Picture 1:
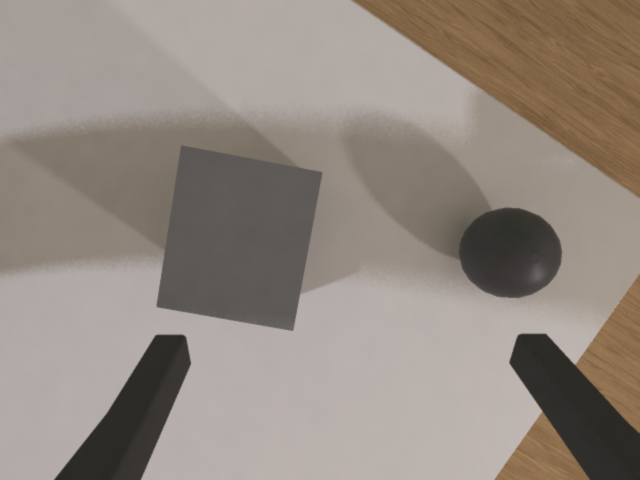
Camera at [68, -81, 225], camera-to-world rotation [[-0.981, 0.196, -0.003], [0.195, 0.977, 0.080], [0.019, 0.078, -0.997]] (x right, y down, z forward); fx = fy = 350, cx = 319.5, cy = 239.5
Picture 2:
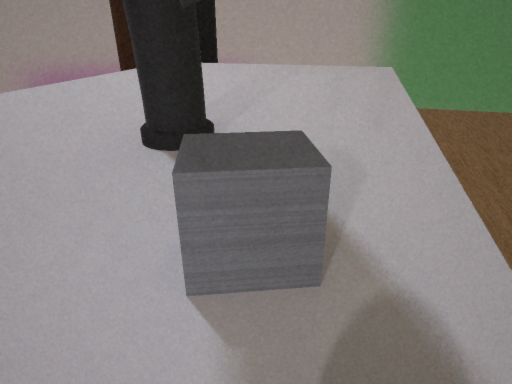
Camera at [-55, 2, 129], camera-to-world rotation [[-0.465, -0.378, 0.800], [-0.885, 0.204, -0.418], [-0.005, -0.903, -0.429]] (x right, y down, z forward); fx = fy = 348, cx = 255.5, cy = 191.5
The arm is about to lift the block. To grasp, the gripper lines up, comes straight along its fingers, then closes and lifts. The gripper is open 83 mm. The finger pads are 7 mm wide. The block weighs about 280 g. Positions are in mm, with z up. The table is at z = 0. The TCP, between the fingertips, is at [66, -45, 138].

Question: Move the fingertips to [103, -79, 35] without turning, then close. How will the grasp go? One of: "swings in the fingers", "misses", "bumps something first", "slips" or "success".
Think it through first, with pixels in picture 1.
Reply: Open fingertips: [174, 229] and [328, 229]
Their height above the table: 35 mm
Way in: clear.
The fingers overlap it by 38 mm from their tips.
Width at the pads: 66 mm
Once gripped, the pads press on it about 10° from head-on.
Weight: about 280 g
Center of mass: [252, 235]
The pads can hold that.
Answer: success

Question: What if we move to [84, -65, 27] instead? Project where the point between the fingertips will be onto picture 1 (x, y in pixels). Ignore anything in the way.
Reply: [291, 246]

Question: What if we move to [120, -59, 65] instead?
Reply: [212, 281]

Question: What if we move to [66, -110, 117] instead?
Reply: [303, 116]

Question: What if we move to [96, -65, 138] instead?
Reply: [219, 299]

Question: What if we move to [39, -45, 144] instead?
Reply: [464, 336]

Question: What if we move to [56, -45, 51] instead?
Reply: [351, 278]
